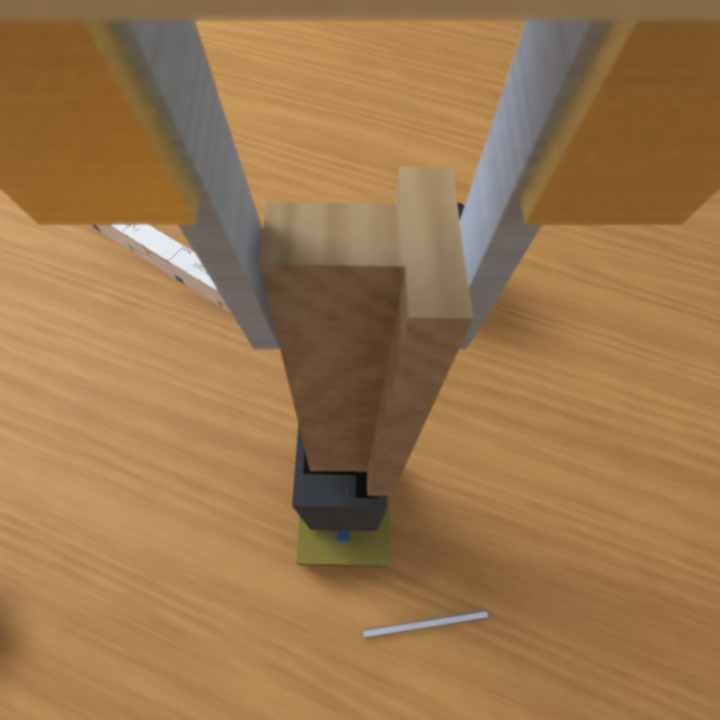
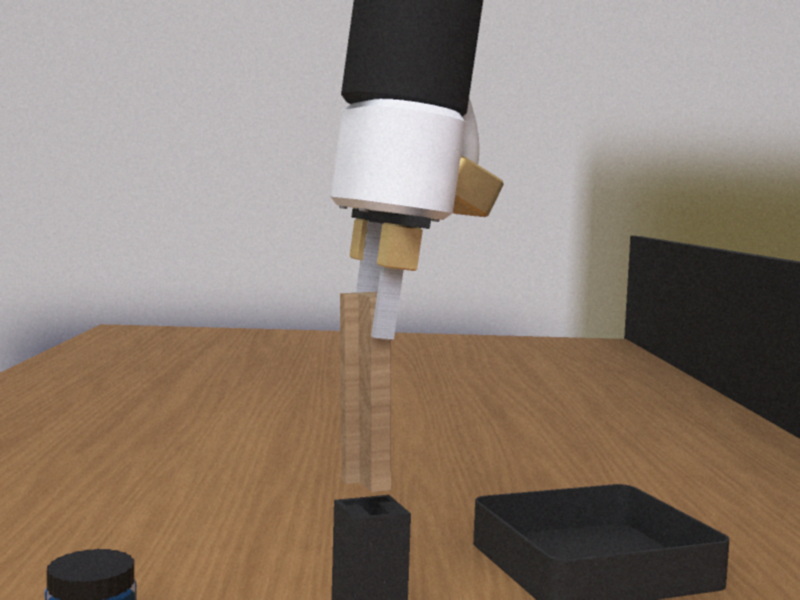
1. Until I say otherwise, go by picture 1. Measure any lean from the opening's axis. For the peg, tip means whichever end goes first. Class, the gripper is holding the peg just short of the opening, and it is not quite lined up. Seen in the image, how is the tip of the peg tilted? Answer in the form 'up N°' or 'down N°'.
down 2°
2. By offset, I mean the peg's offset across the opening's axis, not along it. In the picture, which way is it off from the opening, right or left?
right
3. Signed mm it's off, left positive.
-3.7 mm
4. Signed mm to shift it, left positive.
3.7 mm
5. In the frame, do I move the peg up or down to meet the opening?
up
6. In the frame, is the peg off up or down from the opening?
down
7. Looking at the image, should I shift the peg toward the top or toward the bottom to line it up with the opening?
Shift it toward the top of the image.
